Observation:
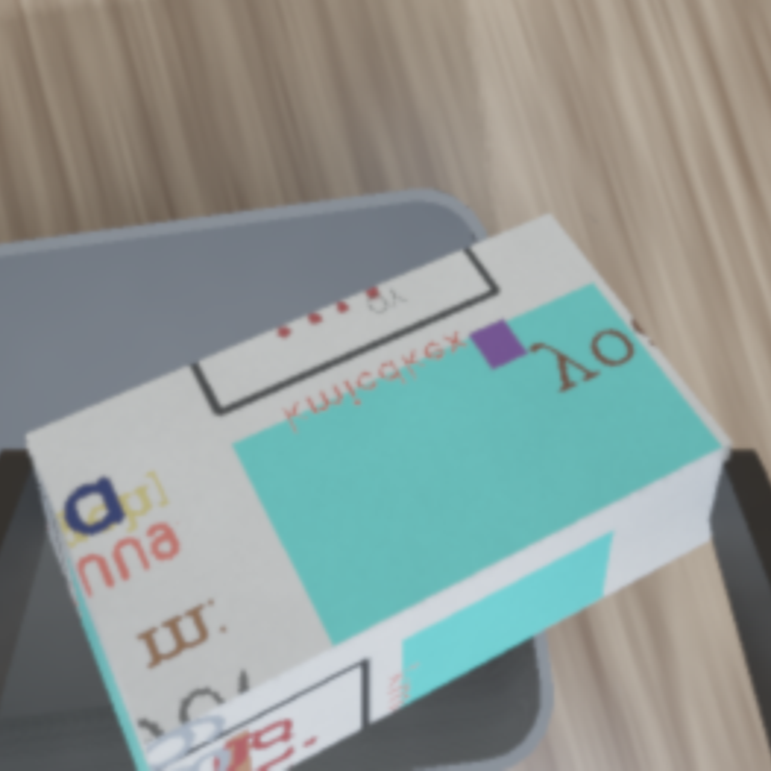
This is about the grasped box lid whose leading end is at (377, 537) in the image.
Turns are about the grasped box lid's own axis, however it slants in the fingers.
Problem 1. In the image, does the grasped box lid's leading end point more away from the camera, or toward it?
away
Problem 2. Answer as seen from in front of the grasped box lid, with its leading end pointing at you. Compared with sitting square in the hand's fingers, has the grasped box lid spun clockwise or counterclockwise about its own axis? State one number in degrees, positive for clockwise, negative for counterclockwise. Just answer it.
28
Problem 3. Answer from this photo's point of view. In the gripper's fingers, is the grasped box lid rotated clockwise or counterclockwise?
counterclockwise
